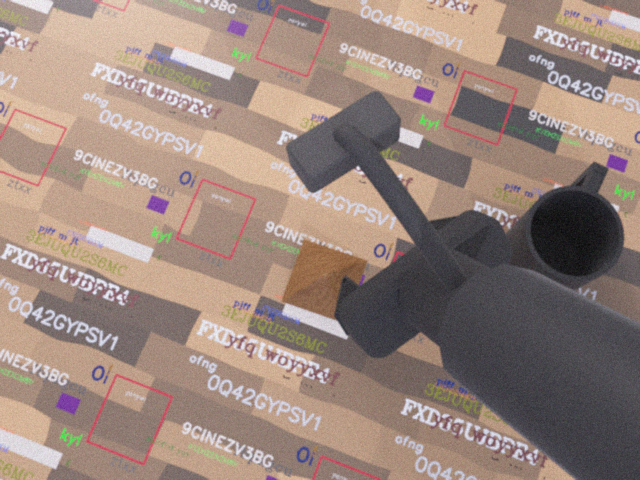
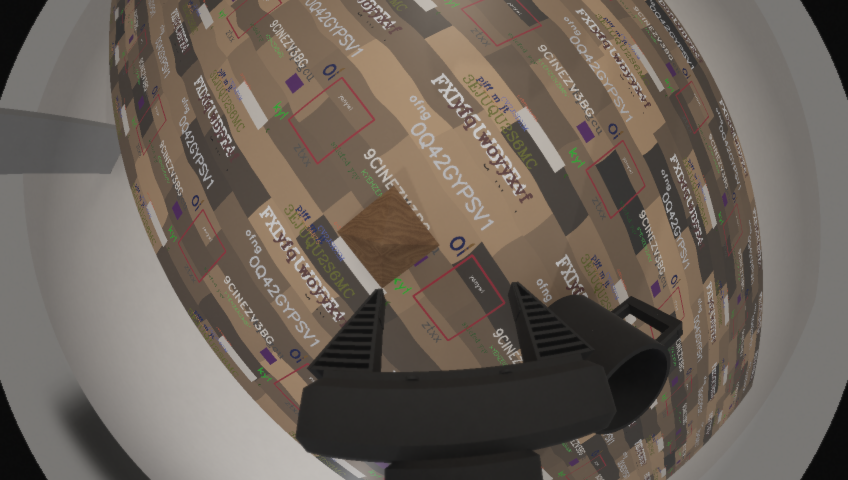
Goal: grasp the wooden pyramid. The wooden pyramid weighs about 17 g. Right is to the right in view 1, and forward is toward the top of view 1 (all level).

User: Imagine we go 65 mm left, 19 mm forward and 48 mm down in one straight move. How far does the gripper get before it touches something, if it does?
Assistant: All the way
